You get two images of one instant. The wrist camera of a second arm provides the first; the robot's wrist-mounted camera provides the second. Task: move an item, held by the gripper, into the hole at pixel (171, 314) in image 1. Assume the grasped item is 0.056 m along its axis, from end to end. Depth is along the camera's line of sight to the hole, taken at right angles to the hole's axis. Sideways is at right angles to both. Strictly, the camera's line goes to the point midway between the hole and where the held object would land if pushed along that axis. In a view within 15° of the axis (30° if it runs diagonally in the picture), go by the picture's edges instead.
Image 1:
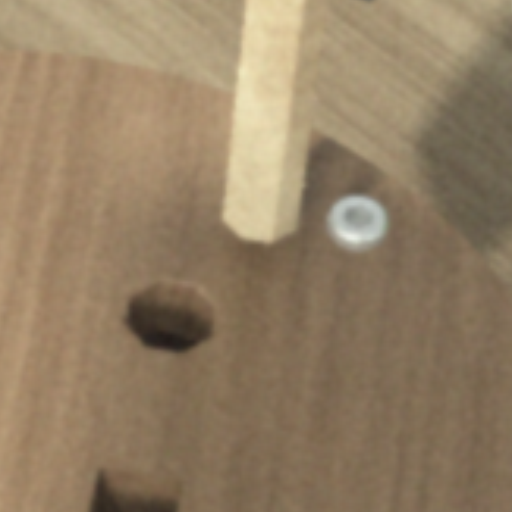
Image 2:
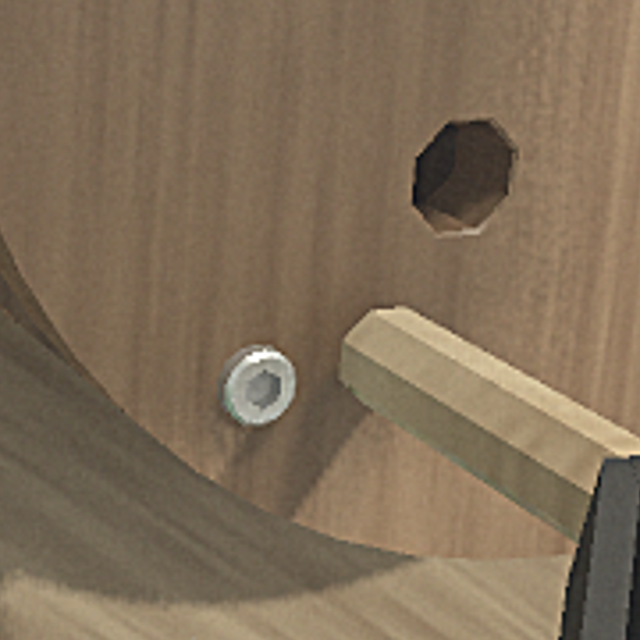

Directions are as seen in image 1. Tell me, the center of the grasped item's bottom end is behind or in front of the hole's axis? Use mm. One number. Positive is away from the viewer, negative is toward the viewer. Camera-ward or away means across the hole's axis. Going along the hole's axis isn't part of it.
12
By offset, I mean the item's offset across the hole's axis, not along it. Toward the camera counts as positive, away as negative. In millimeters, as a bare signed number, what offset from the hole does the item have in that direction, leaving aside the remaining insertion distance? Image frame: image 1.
-12
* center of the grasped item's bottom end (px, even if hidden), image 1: (260, 216)
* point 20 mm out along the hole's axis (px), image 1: (183, 174)
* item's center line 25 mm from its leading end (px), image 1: (283, 35)
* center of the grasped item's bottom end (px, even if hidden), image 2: (380, 353)
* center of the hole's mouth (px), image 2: (464, 177)
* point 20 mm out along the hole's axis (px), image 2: (629, 249)
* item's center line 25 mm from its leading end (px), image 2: (577, 473)
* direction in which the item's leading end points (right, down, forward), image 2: [-0.31, -0.37, 0.88]
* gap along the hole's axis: 2 mm
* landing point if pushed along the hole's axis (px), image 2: (366, 345)
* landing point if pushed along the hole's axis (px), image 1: (259, 229)
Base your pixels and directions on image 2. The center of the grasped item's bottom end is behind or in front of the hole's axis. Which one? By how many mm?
0 mm
